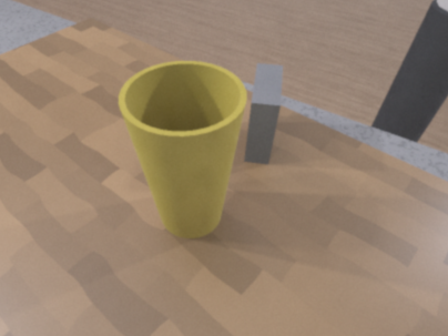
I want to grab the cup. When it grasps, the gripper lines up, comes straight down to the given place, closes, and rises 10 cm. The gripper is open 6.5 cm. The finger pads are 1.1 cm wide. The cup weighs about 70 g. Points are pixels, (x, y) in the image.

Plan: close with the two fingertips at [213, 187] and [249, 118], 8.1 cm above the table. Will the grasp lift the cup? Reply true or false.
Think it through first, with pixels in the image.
Way in: clear.
The fingers overlap it by 3.1 cm from their tips.
They meet a corner or a slope.
That's too steep for friction to hold.
Answer: false
